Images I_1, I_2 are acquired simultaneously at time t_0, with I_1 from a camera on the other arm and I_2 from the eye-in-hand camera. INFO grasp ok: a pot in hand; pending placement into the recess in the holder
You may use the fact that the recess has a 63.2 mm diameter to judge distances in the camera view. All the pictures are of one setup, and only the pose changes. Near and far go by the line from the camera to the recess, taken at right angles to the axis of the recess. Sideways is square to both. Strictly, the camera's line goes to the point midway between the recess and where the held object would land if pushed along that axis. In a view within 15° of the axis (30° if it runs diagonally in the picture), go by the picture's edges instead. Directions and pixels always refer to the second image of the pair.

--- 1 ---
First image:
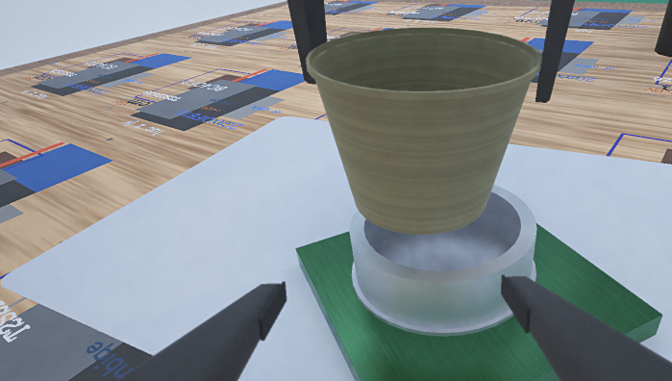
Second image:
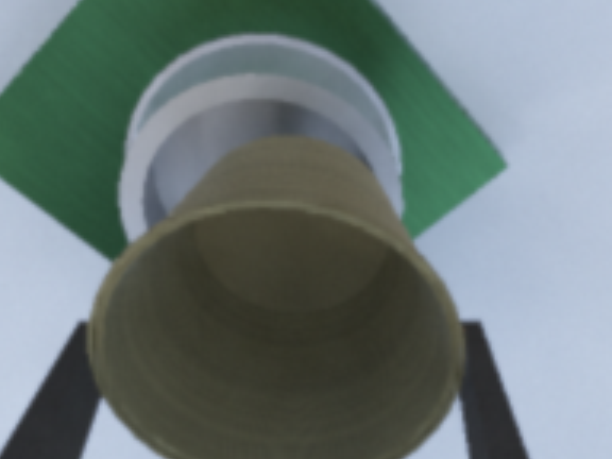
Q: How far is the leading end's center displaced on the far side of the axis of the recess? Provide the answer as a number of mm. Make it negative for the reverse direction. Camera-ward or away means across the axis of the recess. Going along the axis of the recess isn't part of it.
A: -1.9
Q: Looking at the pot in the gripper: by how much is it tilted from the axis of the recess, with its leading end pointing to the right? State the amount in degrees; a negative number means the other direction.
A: 3

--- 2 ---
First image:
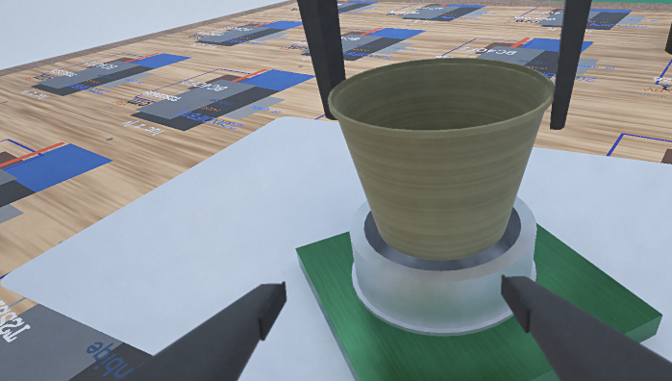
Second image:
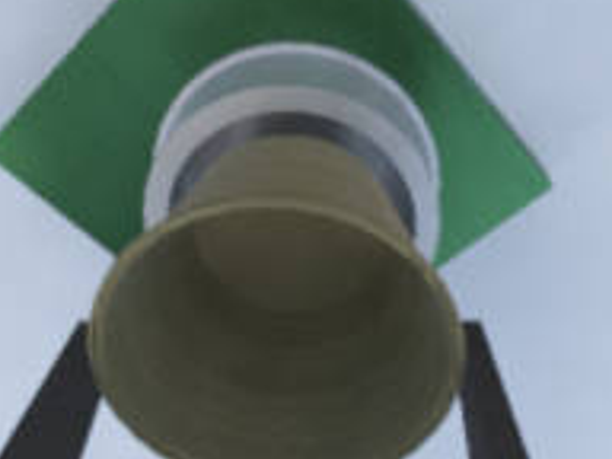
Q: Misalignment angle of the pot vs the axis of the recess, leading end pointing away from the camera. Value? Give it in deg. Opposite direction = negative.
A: 0
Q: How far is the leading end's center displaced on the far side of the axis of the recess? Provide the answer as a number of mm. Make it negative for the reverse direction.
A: 0.0
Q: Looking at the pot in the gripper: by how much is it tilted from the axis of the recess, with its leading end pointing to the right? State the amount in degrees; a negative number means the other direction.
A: 0

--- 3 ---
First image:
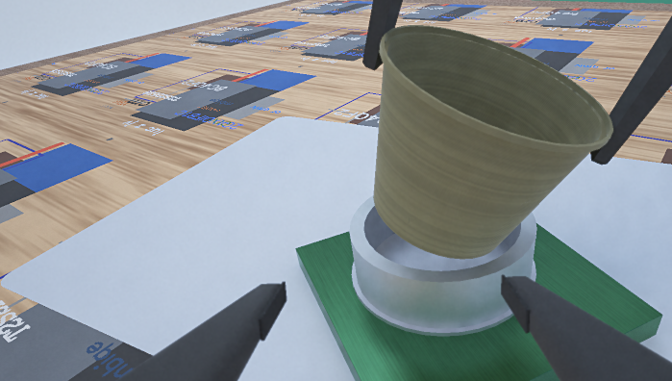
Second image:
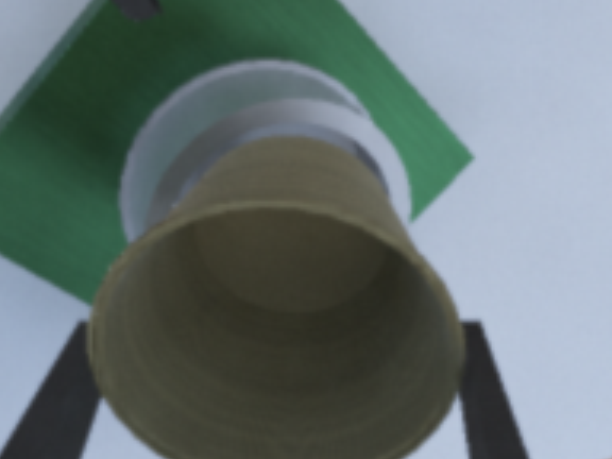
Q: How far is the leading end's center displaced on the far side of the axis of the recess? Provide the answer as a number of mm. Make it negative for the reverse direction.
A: -6.3
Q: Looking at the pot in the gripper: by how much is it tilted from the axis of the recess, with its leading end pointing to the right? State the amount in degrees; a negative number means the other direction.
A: 19

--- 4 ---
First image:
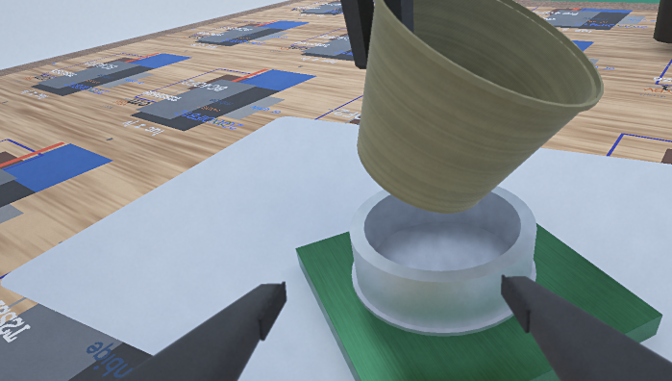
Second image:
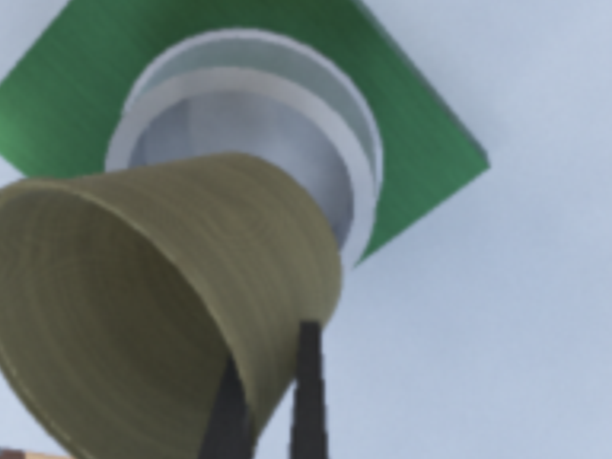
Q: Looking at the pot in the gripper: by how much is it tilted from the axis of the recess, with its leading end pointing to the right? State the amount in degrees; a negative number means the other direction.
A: 27

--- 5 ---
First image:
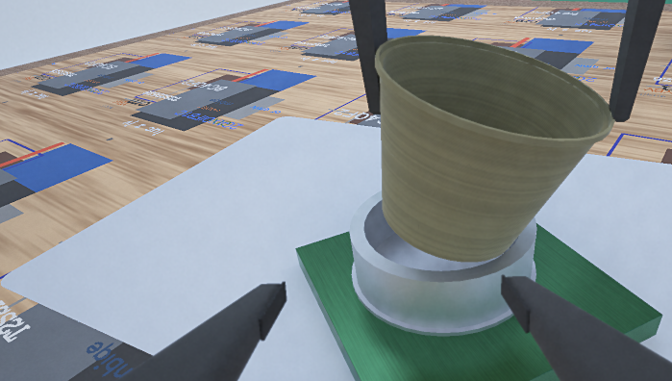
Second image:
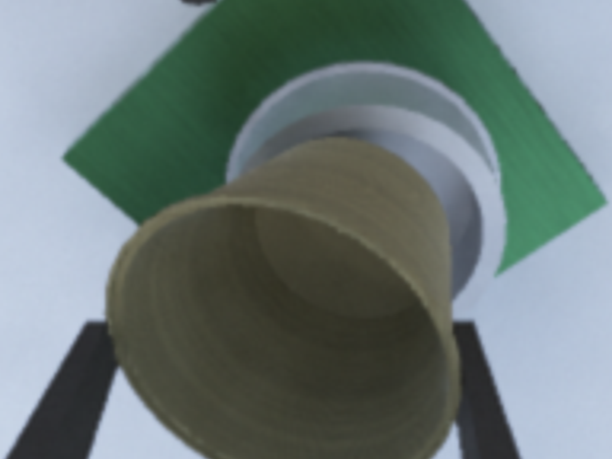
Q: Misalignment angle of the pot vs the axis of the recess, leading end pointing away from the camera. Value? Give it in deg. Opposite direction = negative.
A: 0
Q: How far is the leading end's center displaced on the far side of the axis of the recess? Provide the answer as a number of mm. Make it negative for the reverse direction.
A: -6.6
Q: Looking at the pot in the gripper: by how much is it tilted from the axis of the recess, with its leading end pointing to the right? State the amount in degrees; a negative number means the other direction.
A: 16

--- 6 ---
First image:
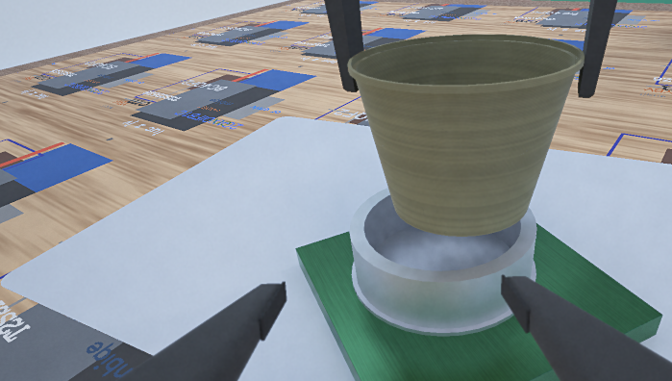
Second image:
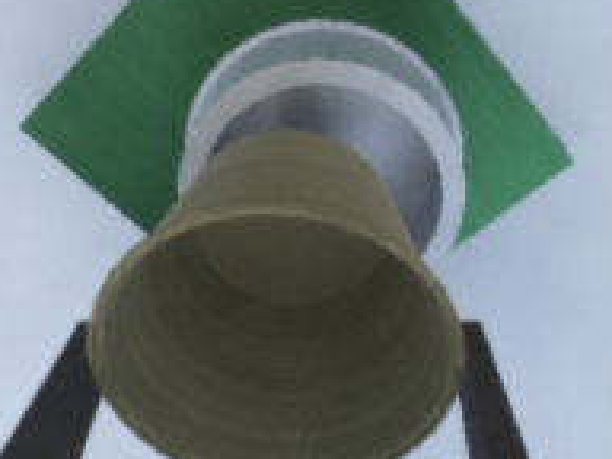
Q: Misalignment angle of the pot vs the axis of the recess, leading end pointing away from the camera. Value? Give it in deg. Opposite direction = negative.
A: -3
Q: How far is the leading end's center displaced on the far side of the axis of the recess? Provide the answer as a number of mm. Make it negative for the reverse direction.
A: 1.4
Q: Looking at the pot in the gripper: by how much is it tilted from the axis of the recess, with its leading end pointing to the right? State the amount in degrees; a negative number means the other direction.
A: 0
